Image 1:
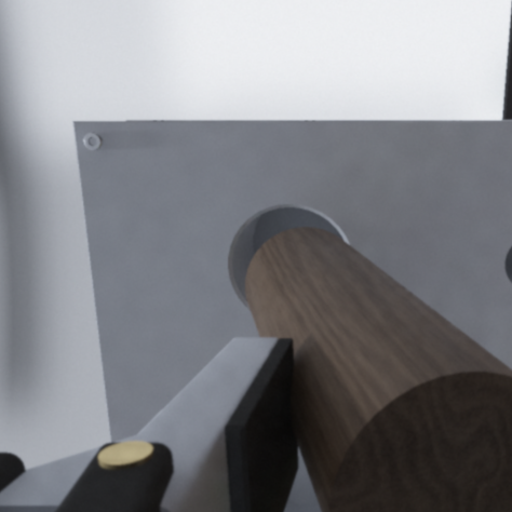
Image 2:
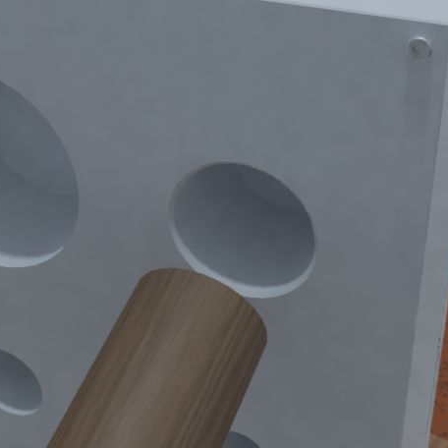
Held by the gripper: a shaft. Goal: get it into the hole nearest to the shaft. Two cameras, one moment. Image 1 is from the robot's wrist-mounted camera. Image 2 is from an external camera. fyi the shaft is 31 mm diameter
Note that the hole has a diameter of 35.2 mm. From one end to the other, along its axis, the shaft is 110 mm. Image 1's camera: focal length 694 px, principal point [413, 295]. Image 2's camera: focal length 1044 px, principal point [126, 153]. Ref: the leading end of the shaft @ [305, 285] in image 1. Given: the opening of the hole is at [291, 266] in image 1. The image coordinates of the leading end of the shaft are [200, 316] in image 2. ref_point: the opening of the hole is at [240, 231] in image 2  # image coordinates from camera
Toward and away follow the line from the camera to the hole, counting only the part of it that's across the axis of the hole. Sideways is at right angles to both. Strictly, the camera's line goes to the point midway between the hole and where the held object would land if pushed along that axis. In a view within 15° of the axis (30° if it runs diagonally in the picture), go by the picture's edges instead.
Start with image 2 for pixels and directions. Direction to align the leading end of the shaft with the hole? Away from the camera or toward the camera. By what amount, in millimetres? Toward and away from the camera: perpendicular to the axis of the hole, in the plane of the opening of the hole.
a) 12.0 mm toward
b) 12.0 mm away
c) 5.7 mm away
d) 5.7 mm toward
d
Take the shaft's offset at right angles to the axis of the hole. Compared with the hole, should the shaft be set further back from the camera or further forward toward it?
Further forward
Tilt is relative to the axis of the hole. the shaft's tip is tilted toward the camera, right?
yes
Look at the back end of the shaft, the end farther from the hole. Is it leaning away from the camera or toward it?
Away
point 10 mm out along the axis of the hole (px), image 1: [287, 273]
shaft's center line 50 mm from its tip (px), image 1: [347, 342]
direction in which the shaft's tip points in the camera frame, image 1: [-0.31, -0.24, 0.92]
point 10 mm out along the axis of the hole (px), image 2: [224, 254]
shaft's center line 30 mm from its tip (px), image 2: [143, 430]
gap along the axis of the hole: 25.3 mm
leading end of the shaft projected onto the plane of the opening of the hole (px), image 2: [241, 254]
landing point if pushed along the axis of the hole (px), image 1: [313, 265]
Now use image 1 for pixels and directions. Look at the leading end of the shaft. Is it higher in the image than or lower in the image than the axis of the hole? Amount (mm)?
higher, 0.2 mm
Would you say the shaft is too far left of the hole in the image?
No
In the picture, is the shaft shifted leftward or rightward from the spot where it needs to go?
It's shifted rightward.
